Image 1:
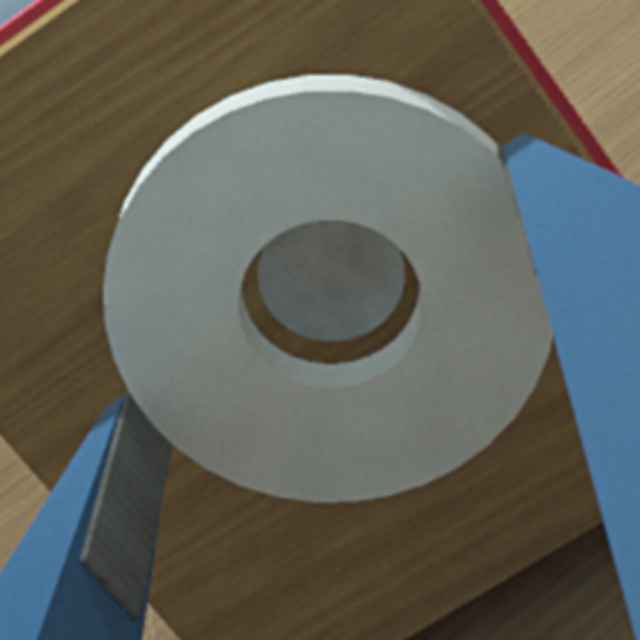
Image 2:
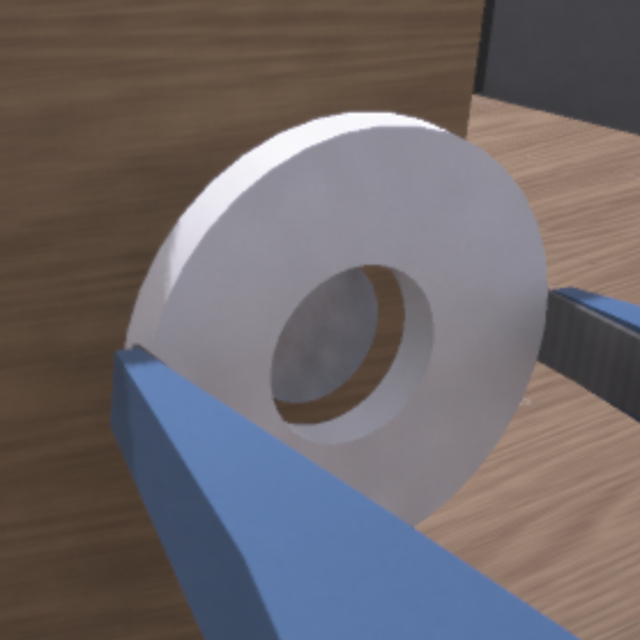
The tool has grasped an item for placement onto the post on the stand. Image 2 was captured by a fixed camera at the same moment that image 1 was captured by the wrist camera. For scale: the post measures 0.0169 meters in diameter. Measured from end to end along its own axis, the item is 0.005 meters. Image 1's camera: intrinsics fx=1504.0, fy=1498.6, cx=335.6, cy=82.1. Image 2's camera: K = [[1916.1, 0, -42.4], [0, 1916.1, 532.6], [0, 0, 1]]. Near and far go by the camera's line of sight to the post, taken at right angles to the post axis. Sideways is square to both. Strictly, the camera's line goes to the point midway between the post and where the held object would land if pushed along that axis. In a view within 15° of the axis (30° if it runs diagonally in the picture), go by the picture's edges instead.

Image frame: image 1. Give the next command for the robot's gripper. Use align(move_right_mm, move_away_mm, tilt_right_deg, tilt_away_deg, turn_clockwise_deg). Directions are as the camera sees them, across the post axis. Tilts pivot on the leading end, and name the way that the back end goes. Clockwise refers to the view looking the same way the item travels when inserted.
align(0.0, 0.0, 0, 0, 0)
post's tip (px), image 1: (331, 274)
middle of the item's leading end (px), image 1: (330, 284)
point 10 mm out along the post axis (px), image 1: (330, 312)
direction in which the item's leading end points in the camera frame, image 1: [0.00, -0.30, 0.96]
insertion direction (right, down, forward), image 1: [0.01, -0.29, 0.96]
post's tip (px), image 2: (312, 331)
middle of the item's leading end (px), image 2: (325, 338)
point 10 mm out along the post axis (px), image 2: (362, 362)
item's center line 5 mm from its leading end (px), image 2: (351, 354)
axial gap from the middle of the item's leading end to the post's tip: 2.7 mm
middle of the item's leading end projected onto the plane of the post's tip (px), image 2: (312, 330)
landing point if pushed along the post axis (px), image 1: (330, 274)
